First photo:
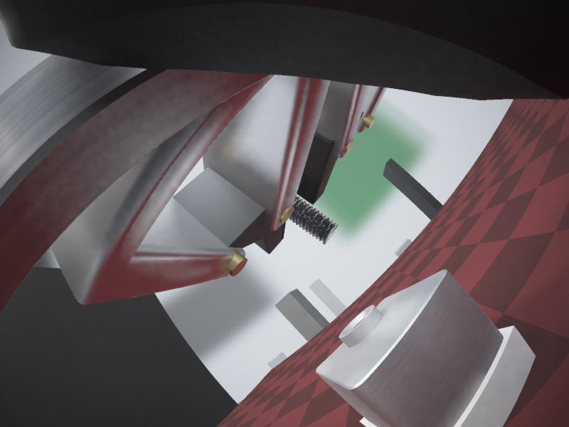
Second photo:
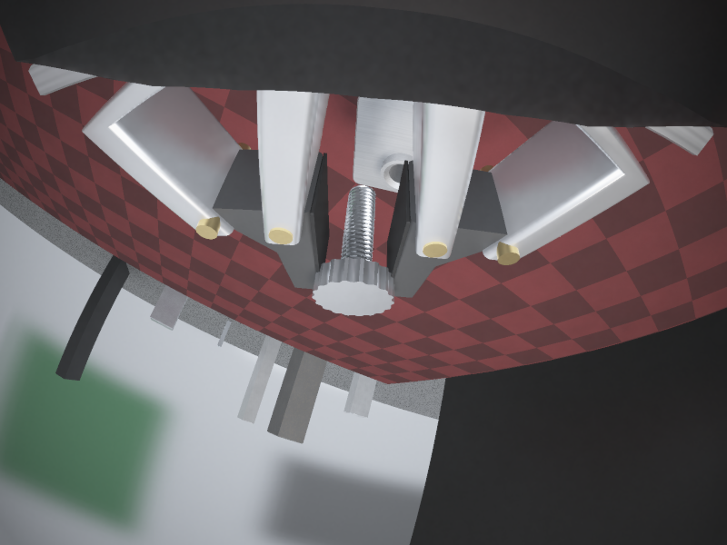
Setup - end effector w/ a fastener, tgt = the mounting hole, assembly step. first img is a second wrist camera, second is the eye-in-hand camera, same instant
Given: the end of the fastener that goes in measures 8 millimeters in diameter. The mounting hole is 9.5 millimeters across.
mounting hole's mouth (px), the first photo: (356, 321)
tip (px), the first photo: (331, 234)
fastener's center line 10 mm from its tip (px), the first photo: (305, 216)
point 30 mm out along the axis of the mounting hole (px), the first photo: (295, 258)
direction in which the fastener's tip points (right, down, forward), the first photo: [0.78, 0.56, -0.26]
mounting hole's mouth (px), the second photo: (400, 177)
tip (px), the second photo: (362, 193)
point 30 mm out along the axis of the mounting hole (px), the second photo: (385, 238)
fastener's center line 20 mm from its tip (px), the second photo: (357, 250)
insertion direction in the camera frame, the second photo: [0.24, -0.83, 0.51]
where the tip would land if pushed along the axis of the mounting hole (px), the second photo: (380, 143)
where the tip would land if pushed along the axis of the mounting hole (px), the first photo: (391, 294)
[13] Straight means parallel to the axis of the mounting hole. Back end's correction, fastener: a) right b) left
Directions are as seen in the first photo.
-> a
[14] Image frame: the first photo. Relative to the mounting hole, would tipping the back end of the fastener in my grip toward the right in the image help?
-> Yes
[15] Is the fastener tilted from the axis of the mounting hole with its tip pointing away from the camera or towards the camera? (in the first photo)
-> away
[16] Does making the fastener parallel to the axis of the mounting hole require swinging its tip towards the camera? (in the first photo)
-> yes
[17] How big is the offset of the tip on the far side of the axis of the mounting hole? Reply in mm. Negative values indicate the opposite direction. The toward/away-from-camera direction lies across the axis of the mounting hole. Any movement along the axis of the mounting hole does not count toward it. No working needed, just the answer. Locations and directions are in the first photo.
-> -8.8
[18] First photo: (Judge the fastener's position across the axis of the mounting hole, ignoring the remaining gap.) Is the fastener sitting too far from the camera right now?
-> No
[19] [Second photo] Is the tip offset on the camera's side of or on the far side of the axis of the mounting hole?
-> camera's side
